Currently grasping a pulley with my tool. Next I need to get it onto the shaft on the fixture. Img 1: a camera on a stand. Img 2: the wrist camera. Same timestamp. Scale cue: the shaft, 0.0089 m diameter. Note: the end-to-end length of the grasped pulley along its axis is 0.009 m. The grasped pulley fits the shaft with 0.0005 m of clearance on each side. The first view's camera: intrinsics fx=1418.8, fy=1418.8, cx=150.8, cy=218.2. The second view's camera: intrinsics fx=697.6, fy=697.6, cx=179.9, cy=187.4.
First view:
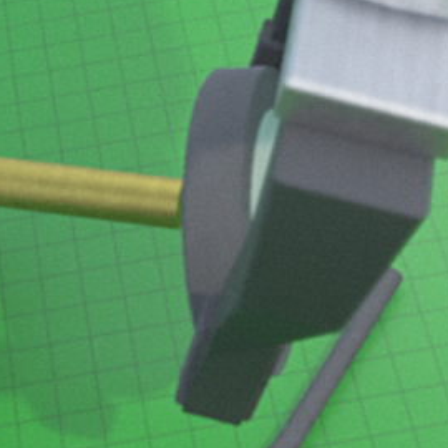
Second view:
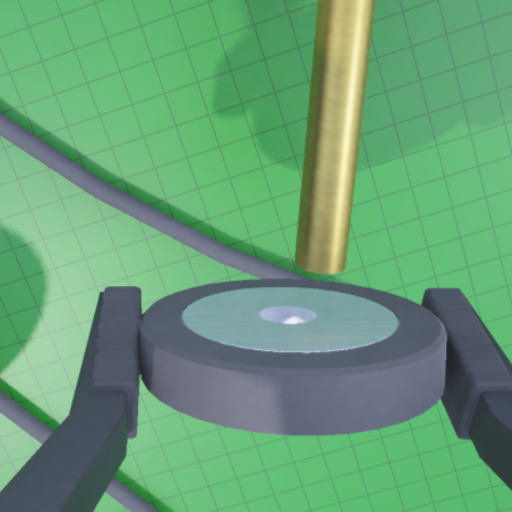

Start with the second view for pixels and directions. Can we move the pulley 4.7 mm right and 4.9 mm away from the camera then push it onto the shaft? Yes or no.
No. Tilt the pulley's rear end 5° left and 8° away from the camera, pivoting on its leading end. Then make that move, and slide it straight on.
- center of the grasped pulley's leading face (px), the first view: [220, 222]
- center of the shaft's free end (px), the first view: [181, 204]
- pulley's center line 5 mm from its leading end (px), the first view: [249, 221]
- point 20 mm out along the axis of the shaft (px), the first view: [296, 218]
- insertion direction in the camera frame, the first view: [-0.97, -0.12, 0.20]
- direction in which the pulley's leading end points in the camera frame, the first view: [-0.96, 0.01, 0.28]
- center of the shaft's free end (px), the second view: [319, 264]
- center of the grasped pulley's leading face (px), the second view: [287, 314]
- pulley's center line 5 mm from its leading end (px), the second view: [287, 342]
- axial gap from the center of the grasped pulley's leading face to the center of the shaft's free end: 8.1 mm
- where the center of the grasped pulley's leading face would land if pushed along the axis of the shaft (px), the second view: [291, 271]
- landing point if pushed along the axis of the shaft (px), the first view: [173, 216]
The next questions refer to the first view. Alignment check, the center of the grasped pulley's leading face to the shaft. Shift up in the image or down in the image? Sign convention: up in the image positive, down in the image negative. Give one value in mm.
+2.2
